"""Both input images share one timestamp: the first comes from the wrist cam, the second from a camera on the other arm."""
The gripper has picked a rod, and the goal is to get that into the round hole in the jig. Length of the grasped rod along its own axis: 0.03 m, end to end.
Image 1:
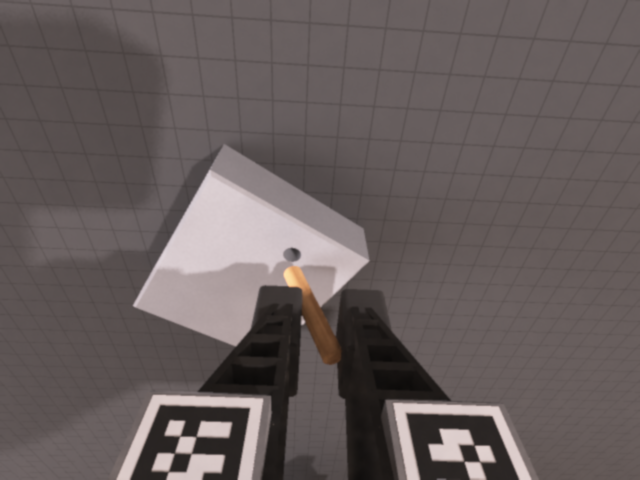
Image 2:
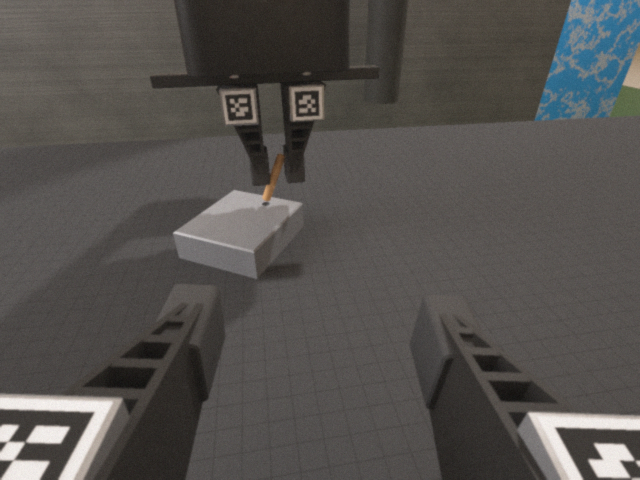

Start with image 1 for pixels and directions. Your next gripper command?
Swing the rod's tail end 22 degrees to the left, pivoting on its tip. Shift the rod 2.7 mm nearer to the camera. Then slide it straight in.
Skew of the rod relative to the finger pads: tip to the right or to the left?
left
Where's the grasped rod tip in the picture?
[291, 270]
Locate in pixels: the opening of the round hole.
[292, 254]
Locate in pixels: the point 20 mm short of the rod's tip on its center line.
[317, 324]
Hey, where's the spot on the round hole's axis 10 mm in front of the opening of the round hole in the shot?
[290, 278]
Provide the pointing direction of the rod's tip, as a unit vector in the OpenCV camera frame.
[-0.38, -0.60, 0.71]
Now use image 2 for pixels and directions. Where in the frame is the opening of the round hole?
[266, 203]
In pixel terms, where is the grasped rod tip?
[265, 199]
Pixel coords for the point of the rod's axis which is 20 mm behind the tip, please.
[276, 171]
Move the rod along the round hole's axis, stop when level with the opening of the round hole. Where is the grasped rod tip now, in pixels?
[266, 205]
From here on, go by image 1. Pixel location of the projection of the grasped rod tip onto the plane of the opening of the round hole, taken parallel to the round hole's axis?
[292, 261]
